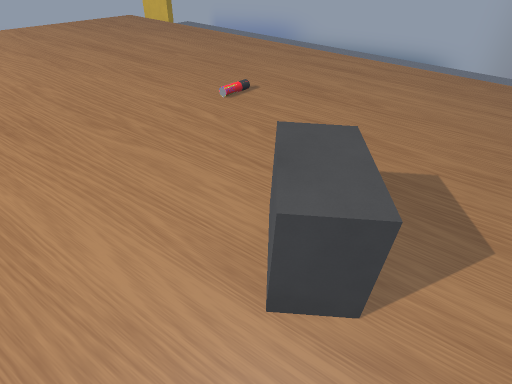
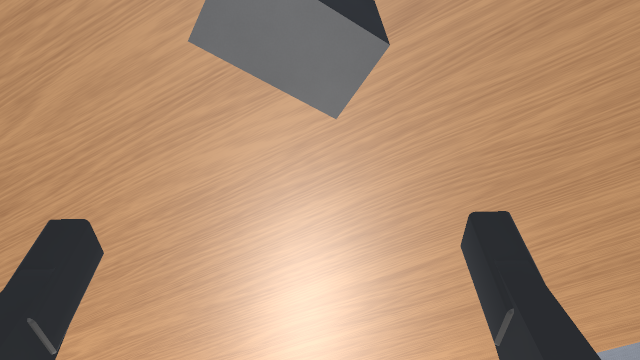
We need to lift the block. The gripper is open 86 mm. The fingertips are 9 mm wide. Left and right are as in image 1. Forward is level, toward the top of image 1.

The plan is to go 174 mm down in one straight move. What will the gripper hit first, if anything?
The block
